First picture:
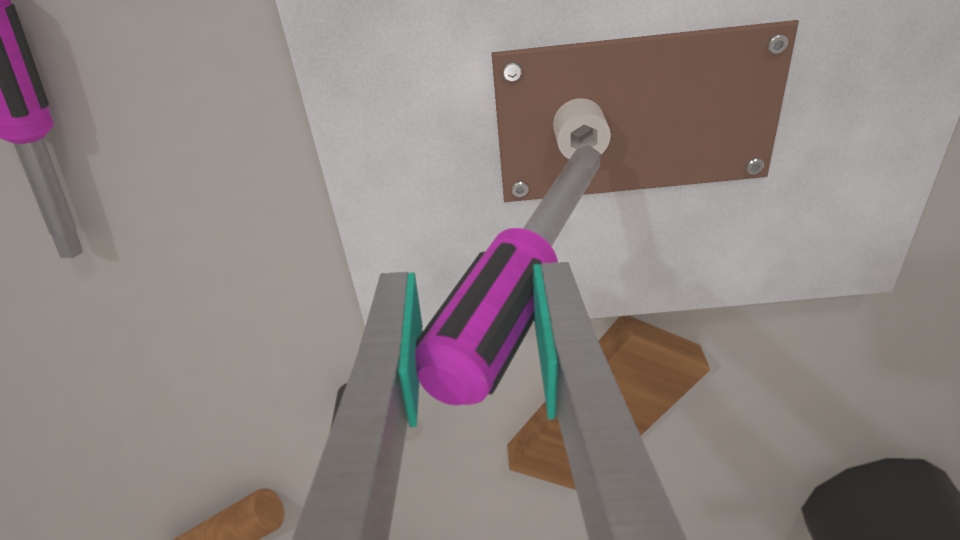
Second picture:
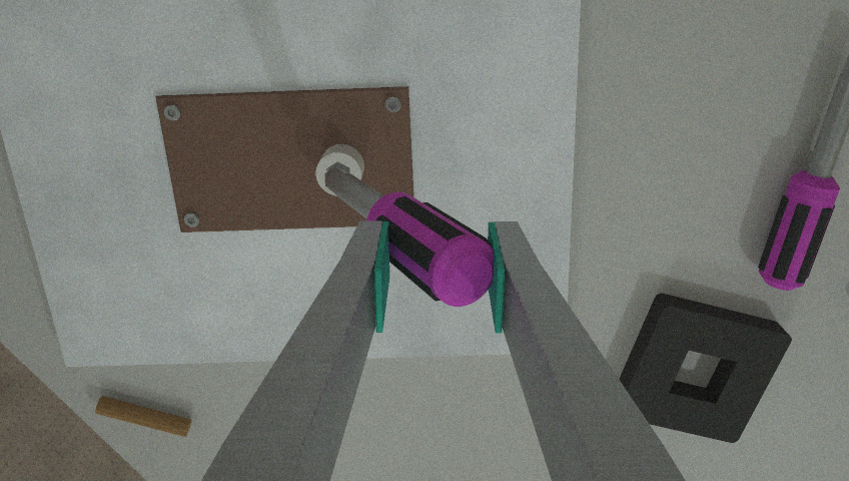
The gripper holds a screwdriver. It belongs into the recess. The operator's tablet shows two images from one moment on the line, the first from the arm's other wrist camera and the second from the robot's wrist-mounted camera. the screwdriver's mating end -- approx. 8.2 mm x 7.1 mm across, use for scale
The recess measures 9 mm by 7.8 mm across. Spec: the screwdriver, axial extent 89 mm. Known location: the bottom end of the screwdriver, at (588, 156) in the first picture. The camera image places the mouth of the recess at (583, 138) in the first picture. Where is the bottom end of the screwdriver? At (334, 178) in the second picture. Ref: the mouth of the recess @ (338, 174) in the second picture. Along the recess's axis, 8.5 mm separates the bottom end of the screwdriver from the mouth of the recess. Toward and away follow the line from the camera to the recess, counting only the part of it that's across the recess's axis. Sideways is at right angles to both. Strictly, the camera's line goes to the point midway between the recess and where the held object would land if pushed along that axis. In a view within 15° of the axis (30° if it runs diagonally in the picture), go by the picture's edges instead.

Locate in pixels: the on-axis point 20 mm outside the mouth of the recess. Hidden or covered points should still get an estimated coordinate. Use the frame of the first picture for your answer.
(595, 172)
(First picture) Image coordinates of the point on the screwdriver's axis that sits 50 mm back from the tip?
(521, 262)
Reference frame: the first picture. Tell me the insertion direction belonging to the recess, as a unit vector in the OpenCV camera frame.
[-0.03, -0.61, 0.79]
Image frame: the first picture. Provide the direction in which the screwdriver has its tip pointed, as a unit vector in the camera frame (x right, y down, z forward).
[0.43, -0.60, 0.68]
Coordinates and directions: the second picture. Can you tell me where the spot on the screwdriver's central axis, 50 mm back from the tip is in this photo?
(397, 223)
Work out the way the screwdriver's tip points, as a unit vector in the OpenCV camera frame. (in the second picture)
[-0.45, -0.31, 0.84]
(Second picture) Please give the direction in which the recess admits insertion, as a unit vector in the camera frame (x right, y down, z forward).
[0.01, -0.38, 0.92]
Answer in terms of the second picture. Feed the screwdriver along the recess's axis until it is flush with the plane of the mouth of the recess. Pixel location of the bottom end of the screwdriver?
(338, 170)
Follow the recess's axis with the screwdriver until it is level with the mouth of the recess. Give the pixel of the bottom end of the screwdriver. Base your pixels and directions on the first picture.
(583, 143)
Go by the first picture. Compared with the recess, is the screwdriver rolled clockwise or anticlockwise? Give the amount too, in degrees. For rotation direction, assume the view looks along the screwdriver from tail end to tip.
clockwise, 2°
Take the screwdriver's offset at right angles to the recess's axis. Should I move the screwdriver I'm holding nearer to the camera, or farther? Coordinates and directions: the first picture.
I should move it nearer.
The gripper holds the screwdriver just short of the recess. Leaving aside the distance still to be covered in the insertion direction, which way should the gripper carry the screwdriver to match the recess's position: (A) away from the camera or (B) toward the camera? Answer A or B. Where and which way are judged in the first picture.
B
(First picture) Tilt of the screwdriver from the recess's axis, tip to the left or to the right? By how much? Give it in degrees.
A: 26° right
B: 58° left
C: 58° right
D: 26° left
A
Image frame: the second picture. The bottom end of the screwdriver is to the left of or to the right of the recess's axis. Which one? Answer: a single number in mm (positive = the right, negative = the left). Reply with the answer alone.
-0.7
